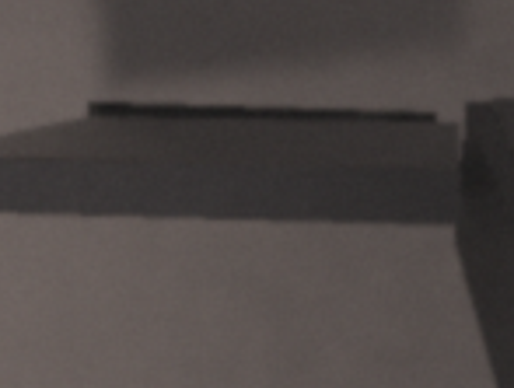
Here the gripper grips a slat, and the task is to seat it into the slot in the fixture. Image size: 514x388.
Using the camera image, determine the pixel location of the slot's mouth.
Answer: (261, 125)

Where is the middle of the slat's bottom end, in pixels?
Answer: (268, 138)

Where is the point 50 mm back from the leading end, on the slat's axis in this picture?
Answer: (185, 182)

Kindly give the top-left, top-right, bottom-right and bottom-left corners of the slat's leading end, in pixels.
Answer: (86, 116), (459, 122), (459, 161), (86, 154)

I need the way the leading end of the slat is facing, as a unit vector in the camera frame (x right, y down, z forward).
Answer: [0.18, 0.04, 0.98]

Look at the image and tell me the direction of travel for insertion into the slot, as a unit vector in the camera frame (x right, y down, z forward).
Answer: [0.00, -0.01, 1.00]

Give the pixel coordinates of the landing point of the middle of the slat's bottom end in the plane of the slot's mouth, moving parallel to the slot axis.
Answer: (262, 124)

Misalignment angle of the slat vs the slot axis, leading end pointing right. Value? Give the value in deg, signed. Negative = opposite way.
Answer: 10

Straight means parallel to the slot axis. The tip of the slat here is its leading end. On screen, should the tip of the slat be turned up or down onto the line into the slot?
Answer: up

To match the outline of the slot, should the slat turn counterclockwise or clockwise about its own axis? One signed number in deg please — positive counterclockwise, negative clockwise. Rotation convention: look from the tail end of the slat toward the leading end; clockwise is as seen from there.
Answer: -2

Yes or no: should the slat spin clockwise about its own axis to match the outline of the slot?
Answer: Yes
